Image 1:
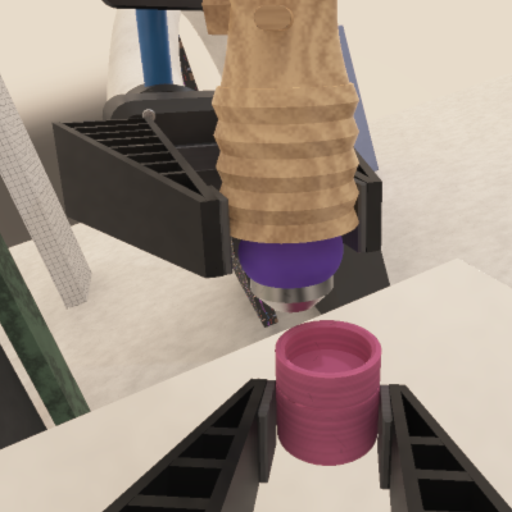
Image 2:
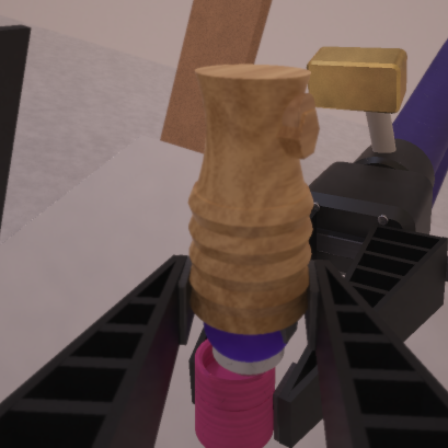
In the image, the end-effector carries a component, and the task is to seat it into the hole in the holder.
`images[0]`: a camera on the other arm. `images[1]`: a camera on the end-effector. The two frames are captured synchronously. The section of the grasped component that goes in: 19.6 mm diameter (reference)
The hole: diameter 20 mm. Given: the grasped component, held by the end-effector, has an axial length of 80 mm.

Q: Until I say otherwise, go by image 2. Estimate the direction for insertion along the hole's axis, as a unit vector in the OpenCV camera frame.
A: [-0.02, 0.99, 0.17]
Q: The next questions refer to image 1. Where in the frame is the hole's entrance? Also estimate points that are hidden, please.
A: (328, 345)
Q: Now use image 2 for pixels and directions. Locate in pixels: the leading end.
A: (248, 362)
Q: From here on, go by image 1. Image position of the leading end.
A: (292, 303)
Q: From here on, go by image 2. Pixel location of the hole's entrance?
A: (235, 354)
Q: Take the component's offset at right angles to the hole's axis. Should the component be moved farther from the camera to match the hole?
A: Yes
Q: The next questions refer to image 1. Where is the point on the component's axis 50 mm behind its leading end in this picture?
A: (285, 89)
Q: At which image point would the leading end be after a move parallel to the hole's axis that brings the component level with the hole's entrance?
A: (292, 325)
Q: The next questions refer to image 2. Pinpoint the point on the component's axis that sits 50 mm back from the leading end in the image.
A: (251, 190)
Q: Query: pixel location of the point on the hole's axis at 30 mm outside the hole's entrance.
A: (236, 261)
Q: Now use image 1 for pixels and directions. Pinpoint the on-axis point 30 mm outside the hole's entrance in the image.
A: (329, 221)
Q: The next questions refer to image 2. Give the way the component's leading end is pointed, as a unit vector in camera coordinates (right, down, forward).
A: [-0.02, 0.98, 0.22]
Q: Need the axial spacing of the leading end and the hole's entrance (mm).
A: 6 mm
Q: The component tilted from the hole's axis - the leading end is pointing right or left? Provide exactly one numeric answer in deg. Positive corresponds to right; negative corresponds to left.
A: 0
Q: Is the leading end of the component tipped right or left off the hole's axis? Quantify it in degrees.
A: 0 degrees
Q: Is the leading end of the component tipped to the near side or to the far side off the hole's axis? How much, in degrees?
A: far side, 3 degrees
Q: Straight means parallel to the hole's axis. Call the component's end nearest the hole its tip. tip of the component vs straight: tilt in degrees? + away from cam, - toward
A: +3°
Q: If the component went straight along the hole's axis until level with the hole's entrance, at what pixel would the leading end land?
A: (247, 382)
